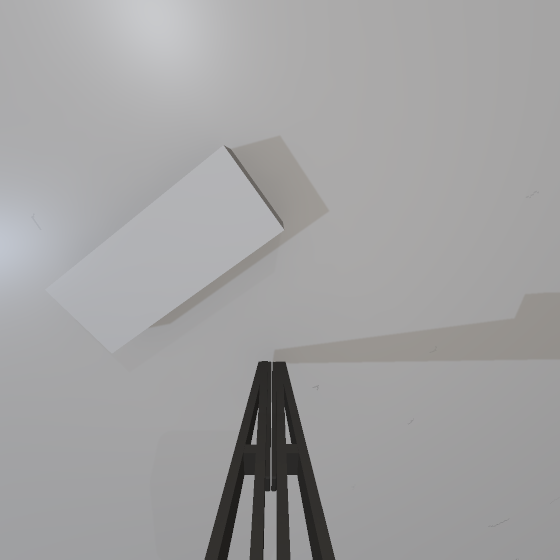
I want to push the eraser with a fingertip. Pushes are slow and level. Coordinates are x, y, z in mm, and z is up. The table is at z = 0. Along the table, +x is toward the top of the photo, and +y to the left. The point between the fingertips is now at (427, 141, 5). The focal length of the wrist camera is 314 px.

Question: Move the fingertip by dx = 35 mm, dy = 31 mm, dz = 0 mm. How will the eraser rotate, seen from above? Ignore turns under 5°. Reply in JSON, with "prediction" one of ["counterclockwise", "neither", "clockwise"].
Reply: {"prediction": "clockwise"}
